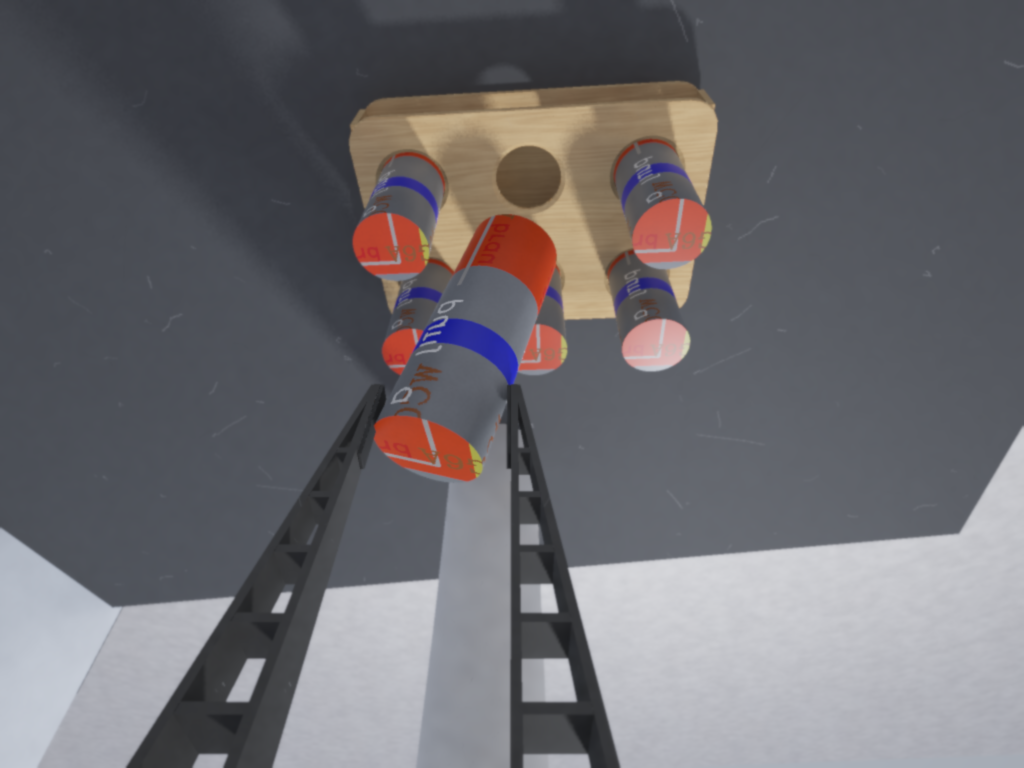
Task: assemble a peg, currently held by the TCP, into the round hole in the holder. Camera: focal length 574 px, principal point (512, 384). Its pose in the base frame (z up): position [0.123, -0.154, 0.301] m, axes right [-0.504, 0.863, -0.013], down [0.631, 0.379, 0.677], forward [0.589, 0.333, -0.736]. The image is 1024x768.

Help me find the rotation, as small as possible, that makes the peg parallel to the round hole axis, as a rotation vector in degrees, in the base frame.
[-9, -16, 0]
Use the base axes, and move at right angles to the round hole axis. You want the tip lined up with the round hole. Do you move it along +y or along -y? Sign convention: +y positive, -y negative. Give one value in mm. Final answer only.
11.1
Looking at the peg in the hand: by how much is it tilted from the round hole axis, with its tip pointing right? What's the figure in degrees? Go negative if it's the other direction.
15
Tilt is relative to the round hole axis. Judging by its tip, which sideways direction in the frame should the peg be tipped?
Left
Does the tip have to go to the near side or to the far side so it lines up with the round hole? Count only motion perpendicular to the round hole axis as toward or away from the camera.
far side
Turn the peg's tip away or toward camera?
away
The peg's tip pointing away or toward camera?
toward
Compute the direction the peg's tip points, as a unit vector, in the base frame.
[-0.27, 0.15, -0.95]
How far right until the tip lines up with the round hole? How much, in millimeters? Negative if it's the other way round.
5.8
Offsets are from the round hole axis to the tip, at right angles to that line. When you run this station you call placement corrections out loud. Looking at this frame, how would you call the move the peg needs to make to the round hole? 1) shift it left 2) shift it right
2
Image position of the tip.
(514, 251)
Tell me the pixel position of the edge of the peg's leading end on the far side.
(516, 284)
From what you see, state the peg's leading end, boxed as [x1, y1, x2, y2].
[473, 213, 556, 285]
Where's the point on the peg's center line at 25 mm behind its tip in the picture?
(494, 298)
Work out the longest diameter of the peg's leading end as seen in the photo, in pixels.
87
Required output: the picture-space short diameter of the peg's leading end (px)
67
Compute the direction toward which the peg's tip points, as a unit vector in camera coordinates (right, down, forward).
[0.27, -0.76, 0.59]
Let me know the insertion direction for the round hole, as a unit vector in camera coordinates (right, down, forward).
[0.01, -0.68, 0.74]
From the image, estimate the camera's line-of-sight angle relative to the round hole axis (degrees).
23
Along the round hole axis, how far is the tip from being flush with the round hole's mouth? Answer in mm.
89.5 mm
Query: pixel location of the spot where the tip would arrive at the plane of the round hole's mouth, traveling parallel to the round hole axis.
(516, 155)
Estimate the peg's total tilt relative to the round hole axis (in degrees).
18
